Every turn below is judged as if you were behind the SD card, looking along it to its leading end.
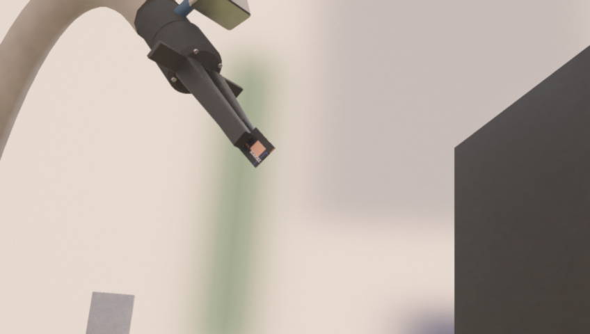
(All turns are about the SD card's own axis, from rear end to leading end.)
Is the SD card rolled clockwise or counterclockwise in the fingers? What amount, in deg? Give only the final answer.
Counterclockwise, 11°

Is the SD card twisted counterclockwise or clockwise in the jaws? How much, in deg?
Counterclockwise, 11°
